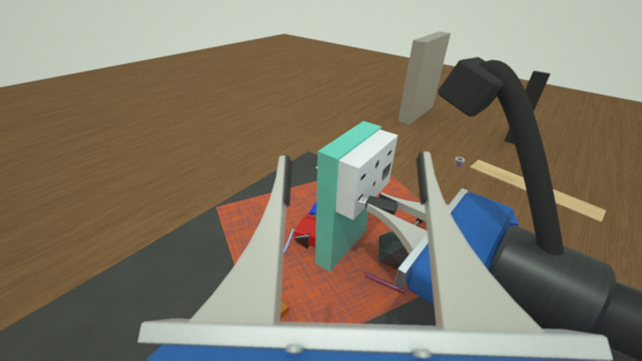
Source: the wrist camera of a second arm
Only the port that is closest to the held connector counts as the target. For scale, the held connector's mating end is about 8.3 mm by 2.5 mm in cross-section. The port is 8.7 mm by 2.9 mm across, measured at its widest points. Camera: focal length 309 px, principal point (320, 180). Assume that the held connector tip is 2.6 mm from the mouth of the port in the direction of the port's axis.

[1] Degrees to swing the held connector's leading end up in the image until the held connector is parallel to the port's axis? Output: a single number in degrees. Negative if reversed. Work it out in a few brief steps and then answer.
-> Leading end at (360, 199)
30 mm back along its center line: (391, 207)
If it were straight, that would be at (389, 212)
The difference has a component of 5.6 px up in the image
At about 1.12 px/mm, that's 5.6 / 1.12 = 5.0 mm
Its tail end leans asin(5.0 / 30) = 10° that way, so its leading end points down in the image
So: 10
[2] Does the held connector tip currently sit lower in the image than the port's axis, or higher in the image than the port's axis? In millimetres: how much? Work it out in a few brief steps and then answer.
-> Leading end at (360, 199), port at (360, 197)
Gap along the axis ≈ 2.6 mm
Pushed straight in, it lands at (357, 198)
Its miss has a component of 2.7 px down in the image
Scale that way ≈ 1.06 px/mm
Offset = 2.7 / 1.06 = 2.5 mm
So: lower, 2.5 mm
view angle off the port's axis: 70°
